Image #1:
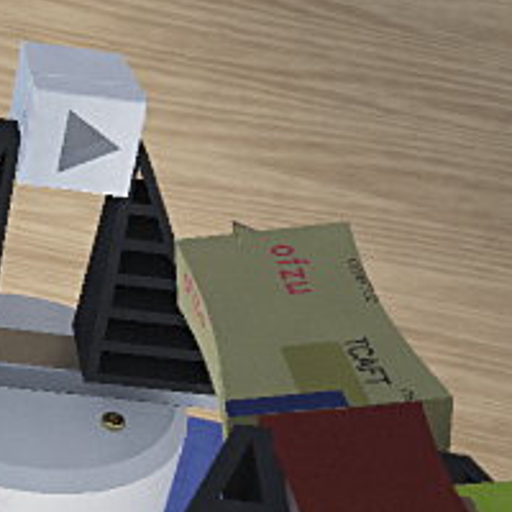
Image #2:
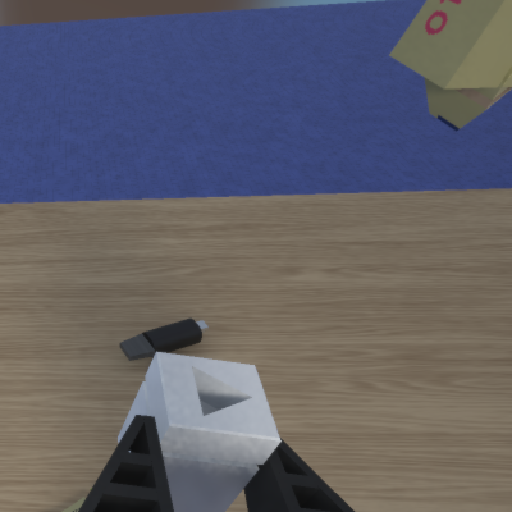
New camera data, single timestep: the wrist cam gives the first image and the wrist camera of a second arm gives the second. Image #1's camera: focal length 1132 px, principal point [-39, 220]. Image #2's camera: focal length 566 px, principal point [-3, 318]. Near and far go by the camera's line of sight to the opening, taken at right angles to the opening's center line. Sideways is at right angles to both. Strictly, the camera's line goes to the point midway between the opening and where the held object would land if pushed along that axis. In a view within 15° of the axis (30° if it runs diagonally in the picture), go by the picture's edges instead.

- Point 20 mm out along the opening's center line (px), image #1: [97, 186]
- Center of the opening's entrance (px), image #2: [215, 392]
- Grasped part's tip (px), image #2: [451, 121]
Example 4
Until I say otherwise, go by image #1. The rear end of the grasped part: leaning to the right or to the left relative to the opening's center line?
Left
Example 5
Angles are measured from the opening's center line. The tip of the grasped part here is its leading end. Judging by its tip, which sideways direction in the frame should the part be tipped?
Left
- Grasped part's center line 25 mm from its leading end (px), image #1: [292, 336]
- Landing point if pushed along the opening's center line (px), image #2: [279, 370]
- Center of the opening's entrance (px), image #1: [82, 144]
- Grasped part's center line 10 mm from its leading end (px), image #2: [500, 49]
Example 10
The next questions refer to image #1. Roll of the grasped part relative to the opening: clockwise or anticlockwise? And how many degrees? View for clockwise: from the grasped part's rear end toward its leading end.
16.2 deg anticlockwise
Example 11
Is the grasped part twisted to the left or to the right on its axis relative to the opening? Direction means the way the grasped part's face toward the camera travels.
Left
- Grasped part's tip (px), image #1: [250, 238]
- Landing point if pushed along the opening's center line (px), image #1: [173, 111]
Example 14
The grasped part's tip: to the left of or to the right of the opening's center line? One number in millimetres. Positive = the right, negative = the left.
17.4
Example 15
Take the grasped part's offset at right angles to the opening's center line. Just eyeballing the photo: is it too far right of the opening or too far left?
It's too far right.
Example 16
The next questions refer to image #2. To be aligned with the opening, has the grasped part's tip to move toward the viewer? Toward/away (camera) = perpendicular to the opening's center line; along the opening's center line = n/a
Yes
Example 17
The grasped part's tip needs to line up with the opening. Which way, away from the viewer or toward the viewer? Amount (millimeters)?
15.7 mm toward
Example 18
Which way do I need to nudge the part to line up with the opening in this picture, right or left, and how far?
Left, 7.7 mm
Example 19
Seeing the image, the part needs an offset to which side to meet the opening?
The left
